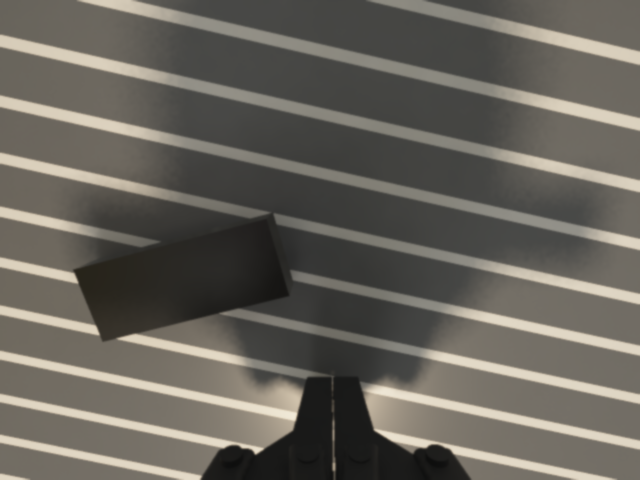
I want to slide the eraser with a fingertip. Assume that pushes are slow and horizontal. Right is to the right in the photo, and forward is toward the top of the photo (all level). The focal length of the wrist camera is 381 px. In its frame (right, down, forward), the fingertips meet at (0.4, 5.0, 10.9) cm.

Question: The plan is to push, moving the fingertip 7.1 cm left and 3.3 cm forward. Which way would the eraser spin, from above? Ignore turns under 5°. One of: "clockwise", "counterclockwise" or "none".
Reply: clockwise

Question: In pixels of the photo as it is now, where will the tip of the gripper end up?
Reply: (73, 301)

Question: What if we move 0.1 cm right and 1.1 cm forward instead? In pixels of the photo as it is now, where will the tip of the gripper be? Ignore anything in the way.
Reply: (337, 379)

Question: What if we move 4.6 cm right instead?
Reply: (497, 415)
